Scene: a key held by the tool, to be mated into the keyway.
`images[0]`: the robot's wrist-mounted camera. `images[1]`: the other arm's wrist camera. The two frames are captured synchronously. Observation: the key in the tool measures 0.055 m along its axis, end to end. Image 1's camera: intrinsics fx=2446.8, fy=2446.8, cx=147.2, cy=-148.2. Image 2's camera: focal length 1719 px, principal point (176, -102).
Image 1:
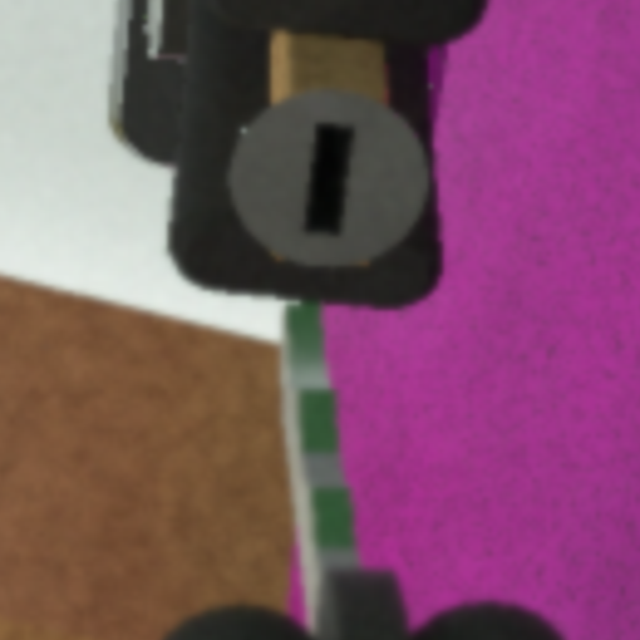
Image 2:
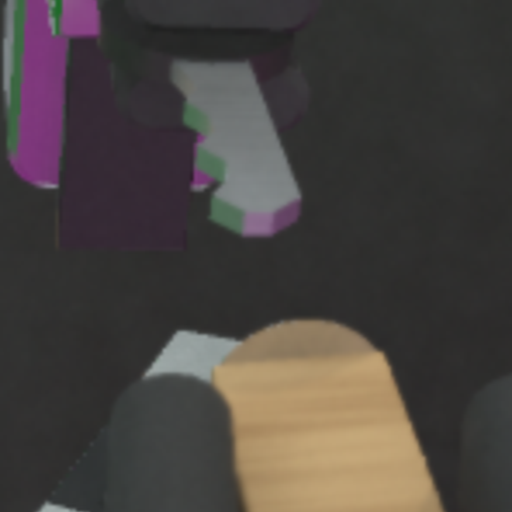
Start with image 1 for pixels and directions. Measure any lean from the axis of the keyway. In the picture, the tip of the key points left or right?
left

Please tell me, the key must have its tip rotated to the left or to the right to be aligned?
To the right.

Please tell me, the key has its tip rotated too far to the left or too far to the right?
Too far to the left.

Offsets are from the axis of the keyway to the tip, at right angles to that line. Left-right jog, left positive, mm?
-2.4 mm

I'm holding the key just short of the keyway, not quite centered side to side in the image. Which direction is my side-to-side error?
Leftward.

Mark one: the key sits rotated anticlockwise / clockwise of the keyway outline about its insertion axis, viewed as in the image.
anticlockwise

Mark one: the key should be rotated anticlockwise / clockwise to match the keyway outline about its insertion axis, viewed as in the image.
clockwise

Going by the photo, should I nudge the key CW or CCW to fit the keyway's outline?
Nudge it 5.1° CW.
